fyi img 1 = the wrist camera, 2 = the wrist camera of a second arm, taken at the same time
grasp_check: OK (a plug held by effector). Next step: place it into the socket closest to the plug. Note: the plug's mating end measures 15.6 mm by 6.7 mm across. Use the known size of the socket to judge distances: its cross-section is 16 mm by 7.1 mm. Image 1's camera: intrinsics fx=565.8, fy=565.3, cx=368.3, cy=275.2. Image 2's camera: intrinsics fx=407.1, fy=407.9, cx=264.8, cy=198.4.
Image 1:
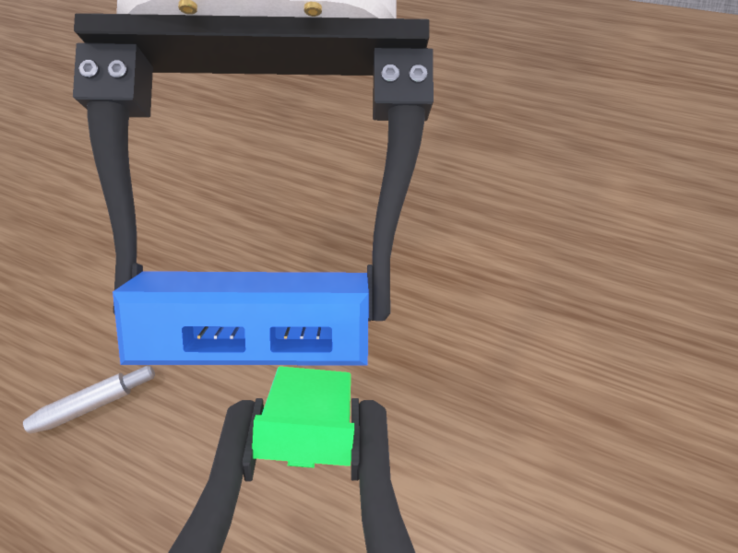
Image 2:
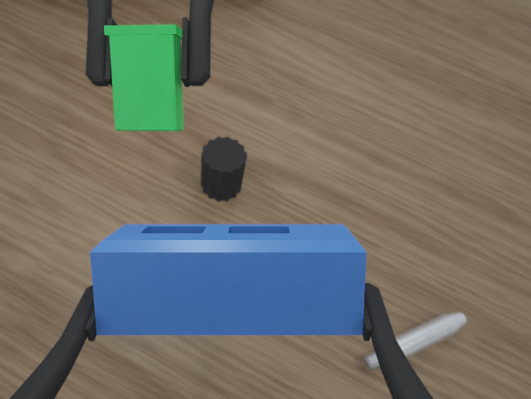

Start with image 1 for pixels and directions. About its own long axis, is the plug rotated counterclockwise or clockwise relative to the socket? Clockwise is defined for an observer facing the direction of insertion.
clockwise
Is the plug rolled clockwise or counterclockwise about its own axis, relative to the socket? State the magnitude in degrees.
5 degrees clockwise
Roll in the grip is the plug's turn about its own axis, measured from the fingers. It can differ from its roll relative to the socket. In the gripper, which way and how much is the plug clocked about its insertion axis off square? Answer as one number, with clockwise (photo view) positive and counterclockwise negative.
5°
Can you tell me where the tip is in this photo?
[313, 383]
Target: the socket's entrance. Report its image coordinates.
[301, 339]
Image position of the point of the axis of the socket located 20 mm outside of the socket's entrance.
[292, 372]
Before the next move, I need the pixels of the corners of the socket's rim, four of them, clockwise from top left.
[269, 326], [332, 326], [332, 352], [270, 352]
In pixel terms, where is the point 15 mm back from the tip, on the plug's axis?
[307, 417]
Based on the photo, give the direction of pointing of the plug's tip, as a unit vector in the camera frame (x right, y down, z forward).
[-0.02, -0.25, 0.97]
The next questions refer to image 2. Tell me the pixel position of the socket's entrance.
[174, 229]
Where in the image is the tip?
[150, 130]
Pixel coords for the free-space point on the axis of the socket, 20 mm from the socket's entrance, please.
[171, 153]
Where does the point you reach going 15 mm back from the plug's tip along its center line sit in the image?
[147, 68]
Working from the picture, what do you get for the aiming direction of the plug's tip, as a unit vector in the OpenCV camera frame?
[0.00, 0.98, 0.19]
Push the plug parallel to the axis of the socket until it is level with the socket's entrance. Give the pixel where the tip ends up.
[155, 229]
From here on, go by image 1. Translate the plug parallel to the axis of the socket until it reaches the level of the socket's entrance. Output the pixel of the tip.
[320, 339]
